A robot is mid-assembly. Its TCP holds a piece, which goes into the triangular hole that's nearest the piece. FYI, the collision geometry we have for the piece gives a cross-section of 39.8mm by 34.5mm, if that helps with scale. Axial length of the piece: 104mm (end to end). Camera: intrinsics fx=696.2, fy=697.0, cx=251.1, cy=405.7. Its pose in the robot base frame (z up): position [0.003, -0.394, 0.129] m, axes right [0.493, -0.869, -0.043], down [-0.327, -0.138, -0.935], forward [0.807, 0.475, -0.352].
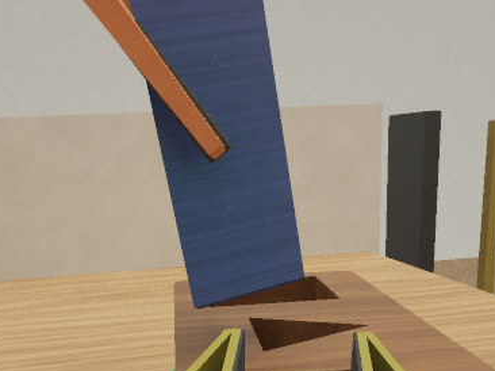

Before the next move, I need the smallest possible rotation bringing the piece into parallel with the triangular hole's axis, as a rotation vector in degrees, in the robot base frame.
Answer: [6, 4, 0]

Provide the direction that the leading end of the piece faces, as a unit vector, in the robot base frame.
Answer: [0.08, -0.11, -0.99]

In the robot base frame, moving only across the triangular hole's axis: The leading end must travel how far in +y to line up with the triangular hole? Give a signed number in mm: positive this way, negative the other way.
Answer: -15.8

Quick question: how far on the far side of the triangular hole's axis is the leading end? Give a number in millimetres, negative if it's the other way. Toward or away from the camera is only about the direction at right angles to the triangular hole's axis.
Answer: -1.2

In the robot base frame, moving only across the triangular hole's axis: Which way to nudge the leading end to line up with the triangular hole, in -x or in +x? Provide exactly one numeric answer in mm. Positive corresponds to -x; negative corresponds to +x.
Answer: -10.1

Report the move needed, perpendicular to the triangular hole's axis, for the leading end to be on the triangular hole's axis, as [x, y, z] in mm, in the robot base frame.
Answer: [10.1, -15.8, 0.0]

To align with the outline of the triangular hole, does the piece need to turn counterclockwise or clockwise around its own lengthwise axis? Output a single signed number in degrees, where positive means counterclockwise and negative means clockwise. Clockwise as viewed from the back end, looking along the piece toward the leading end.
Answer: +10

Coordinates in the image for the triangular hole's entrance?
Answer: x=293, y=330

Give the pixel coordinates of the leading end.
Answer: x=237, y=291

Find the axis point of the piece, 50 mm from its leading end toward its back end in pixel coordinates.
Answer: x=207, y=132

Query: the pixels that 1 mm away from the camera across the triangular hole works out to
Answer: 0.7

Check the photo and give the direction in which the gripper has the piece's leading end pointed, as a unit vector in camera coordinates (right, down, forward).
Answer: [0.18, 0.92, 0.36]

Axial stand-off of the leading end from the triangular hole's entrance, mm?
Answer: 14.5 mm

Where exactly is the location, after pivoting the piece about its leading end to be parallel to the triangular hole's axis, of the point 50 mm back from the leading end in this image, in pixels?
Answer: x=228, y=130

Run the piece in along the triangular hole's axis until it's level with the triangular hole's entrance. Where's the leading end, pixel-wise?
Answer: x=239, y=333

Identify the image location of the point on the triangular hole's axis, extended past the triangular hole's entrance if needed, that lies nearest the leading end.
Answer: x=292, y=288

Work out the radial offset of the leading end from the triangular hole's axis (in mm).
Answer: 18.8 mm
